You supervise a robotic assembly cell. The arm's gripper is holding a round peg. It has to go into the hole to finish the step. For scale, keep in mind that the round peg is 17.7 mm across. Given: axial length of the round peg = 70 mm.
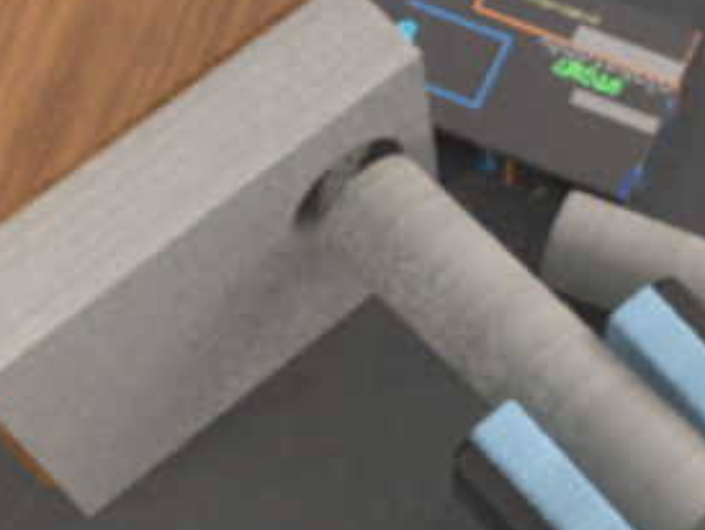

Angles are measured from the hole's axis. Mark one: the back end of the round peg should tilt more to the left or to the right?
left

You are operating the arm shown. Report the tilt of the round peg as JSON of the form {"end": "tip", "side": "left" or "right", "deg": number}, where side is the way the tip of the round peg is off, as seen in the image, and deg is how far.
{"end": "tip", "side": "left", "deg": 2}

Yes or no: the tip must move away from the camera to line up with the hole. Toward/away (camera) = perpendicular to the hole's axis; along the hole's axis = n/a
no
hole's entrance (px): (348, 193)
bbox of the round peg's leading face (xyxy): [323, 155, 413, 248]
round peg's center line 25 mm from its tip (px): (484, 313)
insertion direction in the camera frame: [-0.68, -0.71, 0.19]
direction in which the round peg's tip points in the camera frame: [-0.70, -0.68, 0.20]
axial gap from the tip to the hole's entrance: 0.3 cm
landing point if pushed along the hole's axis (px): (357, 190)
